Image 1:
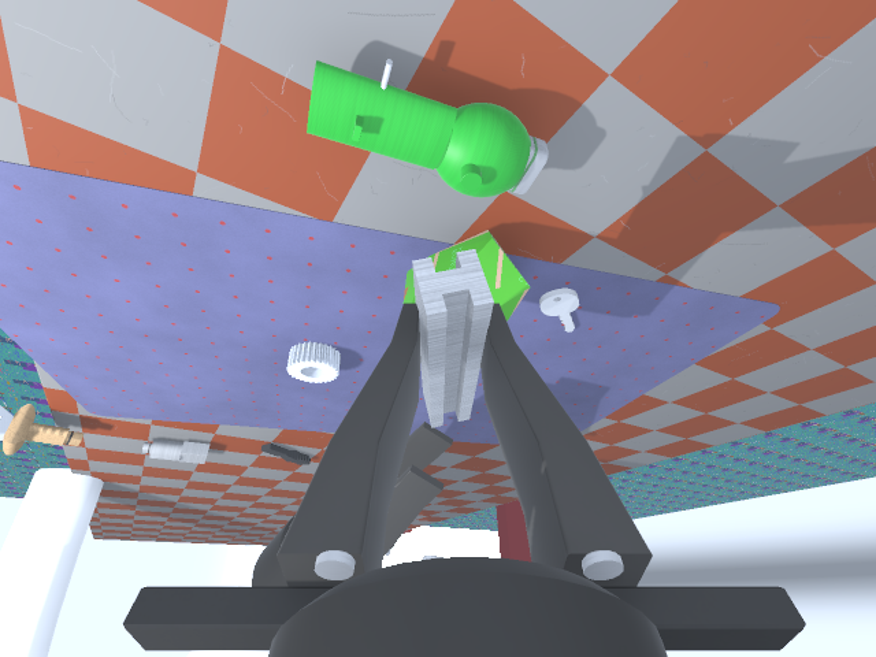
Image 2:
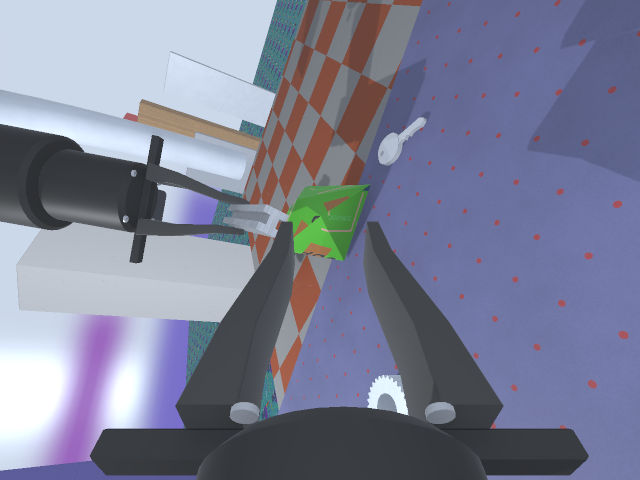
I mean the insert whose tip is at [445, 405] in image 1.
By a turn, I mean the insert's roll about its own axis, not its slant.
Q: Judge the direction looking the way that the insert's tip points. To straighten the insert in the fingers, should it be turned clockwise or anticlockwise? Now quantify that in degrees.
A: clockwise, 14 degrees
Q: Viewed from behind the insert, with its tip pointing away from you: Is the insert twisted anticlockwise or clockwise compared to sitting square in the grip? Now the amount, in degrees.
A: anticlockwise, 14 degrees
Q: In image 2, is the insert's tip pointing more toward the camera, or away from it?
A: toward
